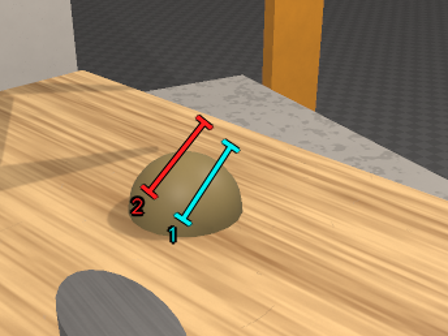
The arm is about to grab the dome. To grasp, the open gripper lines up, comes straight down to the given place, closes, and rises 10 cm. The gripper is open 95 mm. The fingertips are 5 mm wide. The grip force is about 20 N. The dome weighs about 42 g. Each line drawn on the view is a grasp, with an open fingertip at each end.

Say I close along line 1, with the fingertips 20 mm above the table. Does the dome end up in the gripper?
No.
